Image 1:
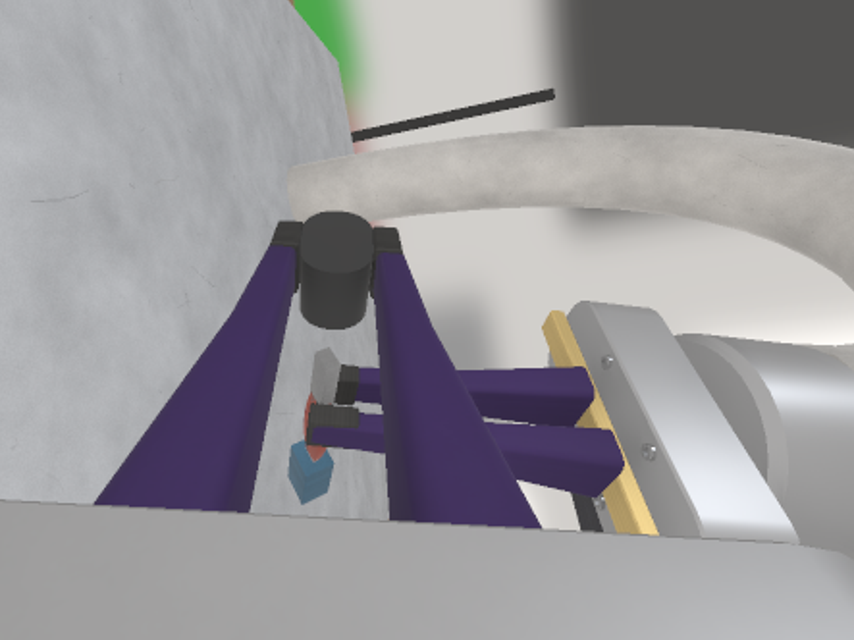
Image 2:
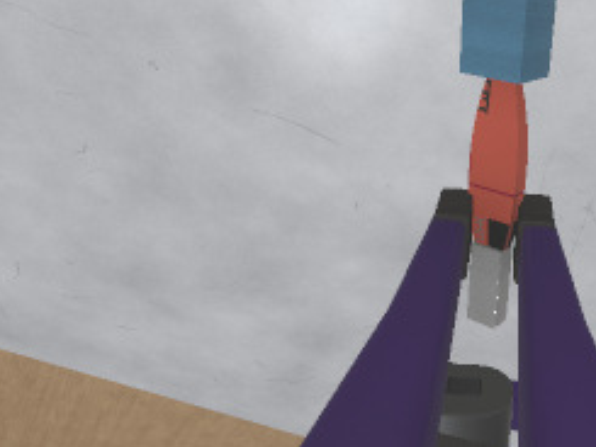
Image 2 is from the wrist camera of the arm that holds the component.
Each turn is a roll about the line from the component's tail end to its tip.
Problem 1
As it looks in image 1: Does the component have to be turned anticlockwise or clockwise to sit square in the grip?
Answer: Clockwise
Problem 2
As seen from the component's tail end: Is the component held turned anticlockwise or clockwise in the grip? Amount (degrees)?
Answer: 31 deg clockwise
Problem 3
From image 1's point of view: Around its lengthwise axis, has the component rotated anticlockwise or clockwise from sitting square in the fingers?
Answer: Anticlockwise
